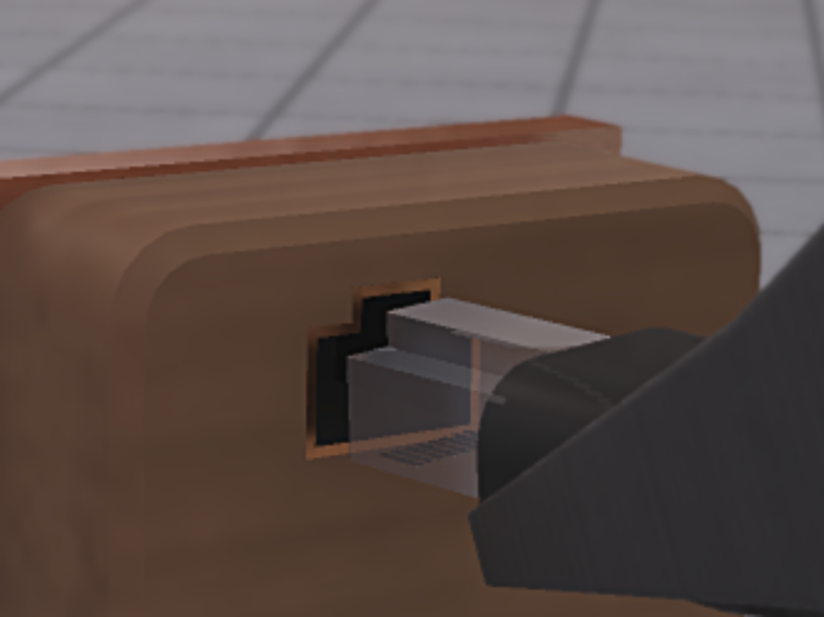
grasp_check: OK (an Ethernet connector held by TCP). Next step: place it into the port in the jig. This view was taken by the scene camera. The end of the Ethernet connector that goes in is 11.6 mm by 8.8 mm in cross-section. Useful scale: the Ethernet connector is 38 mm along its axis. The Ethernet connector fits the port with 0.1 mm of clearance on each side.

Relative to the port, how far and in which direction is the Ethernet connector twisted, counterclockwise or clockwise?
It's twisted 3.7° counterclockwise.
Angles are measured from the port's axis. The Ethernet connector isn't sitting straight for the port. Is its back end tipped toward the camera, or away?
Away
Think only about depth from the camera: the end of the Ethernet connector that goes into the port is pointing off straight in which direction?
Toward the camera
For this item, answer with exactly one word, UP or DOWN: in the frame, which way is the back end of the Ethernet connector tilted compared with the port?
UP
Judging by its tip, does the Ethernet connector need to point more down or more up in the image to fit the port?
up
